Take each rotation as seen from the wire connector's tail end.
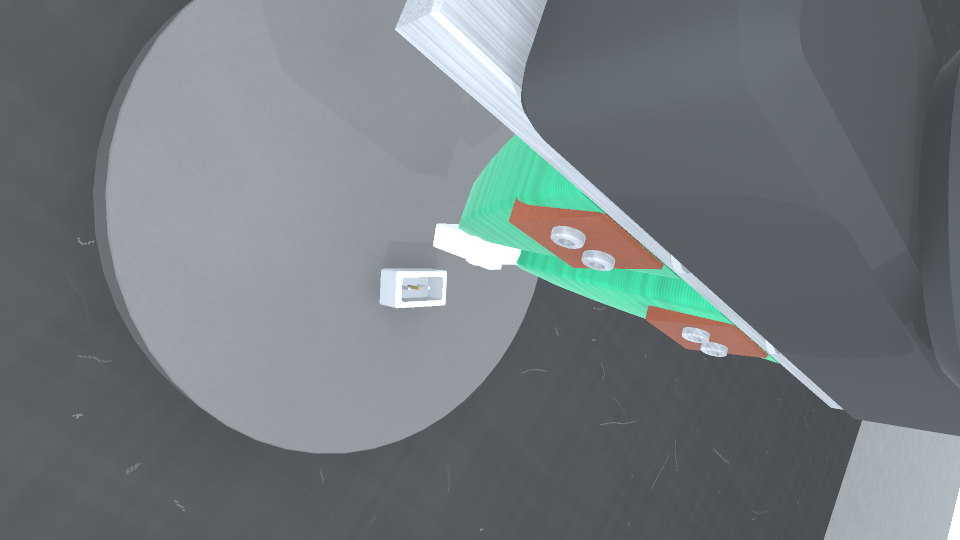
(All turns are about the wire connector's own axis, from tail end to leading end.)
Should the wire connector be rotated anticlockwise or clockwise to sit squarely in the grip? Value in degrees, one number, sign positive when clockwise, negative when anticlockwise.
24
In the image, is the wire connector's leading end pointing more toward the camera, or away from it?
Away
